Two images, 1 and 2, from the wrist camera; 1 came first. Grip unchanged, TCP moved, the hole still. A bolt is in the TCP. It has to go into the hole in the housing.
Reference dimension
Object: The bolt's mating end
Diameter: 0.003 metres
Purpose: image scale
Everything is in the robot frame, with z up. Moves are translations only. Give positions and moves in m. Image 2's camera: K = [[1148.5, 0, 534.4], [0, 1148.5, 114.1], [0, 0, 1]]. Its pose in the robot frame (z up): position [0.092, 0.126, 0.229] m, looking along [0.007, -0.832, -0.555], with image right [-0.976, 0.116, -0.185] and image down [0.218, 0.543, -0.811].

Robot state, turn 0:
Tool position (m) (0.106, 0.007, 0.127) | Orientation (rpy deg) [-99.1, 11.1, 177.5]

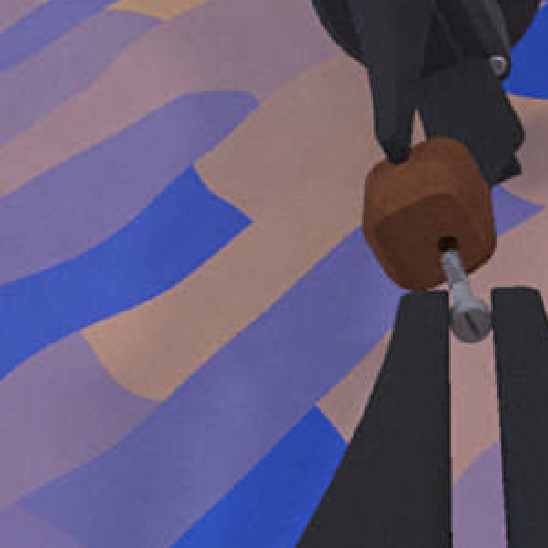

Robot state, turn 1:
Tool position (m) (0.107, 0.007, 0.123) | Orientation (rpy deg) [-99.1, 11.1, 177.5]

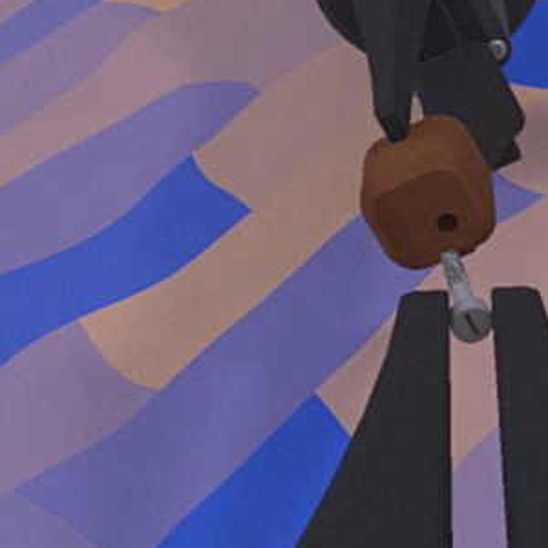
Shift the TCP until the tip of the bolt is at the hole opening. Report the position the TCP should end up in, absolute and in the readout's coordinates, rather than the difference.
(0.108, -0.010, 0.117)
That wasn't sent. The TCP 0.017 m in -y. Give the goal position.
(0.107, -0.010, 0.123)
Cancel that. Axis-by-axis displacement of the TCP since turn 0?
(0.001, 0.000, -0.004)
